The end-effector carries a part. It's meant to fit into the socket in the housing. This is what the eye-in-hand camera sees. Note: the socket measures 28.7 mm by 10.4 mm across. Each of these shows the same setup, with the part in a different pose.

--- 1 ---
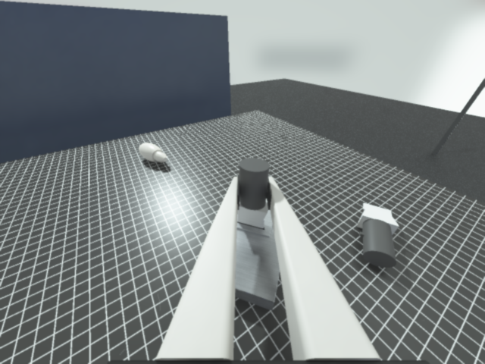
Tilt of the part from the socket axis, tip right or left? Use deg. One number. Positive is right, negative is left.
0
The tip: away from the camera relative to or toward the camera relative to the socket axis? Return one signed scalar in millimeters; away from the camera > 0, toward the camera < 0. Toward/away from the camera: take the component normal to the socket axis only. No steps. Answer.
0.1
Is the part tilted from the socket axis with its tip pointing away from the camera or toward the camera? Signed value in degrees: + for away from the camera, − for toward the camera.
0
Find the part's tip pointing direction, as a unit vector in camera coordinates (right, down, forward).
[0.00, 0.79, 0.61]

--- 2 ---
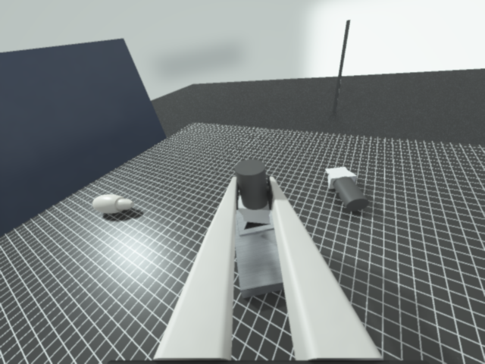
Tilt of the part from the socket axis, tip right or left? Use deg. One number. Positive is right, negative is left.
0
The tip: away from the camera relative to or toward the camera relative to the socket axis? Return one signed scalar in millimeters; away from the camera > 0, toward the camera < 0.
-5.0
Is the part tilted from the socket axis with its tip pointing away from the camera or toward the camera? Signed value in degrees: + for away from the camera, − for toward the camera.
4
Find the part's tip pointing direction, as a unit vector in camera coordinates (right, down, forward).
[0.14, 0.73, 0.67]

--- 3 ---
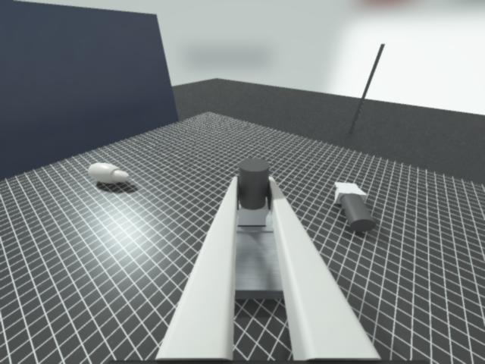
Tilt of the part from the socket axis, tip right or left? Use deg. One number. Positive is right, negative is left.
0
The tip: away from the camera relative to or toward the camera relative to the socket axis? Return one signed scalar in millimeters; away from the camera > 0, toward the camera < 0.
0.0
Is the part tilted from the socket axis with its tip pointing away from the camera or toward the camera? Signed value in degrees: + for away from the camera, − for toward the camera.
0
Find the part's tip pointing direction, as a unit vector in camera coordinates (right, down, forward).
[0.00, 0.79, 0.61]

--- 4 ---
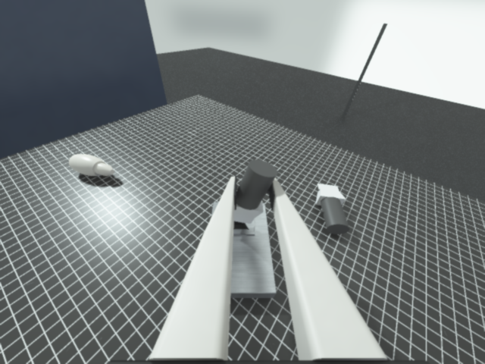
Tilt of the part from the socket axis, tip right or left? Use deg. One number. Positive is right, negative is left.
-14
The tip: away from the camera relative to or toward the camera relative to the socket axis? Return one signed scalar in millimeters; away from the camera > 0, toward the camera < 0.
0.6
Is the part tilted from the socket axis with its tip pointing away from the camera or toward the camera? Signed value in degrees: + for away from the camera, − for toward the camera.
-2
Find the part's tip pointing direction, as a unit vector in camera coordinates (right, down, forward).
[-0.30, 0.70, 0.64]

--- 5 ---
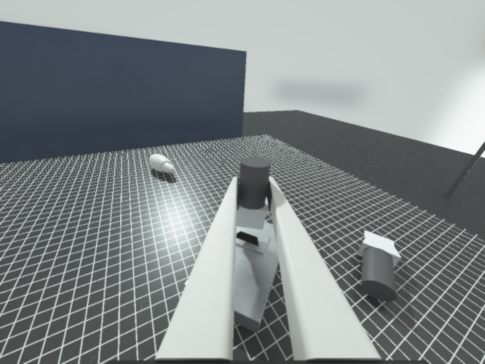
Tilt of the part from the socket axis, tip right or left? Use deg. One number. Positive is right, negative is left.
0
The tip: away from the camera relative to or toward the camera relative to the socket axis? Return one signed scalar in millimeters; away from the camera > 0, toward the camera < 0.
5.0
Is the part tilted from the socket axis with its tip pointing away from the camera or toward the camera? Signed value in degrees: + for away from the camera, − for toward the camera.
0
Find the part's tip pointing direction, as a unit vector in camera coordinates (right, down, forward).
[-0.05, 0.86, 0.51]

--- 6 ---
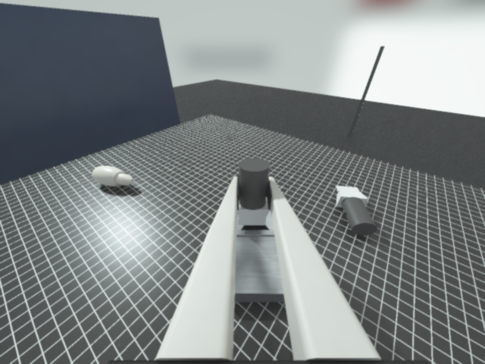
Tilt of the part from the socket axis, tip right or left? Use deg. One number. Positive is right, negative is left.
0
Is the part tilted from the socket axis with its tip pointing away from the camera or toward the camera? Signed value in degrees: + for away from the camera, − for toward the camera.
0
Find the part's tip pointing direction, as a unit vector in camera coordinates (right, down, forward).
[0.00, 0.79, 0.61]

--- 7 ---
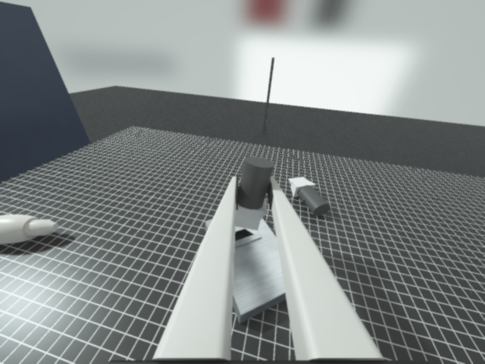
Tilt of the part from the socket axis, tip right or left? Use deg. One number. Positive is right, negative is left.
-6
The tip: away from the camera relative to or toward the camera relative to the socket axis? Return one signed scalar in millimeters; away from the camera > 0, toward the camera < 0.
2.6
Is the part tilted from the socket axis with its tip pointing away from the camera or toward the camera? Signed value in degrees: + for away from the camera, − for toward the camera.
-5
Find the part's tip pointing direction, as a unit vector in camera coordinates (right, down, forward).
[-0.17, 0.85, 0.49]

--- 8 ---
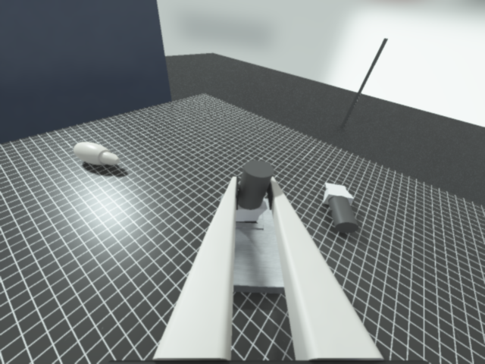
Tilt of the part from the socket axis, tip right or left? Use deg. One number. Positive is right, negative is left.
-4
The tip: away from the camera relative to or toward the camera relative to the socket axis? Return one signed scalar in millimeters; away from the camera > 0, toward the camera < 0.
0.2
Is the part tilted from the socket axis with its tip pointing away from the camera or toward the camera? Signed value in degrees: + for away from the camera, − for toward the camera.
2
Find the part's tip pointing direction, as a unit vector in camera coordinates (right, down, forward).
[-0.16, 0.70, 0.70]
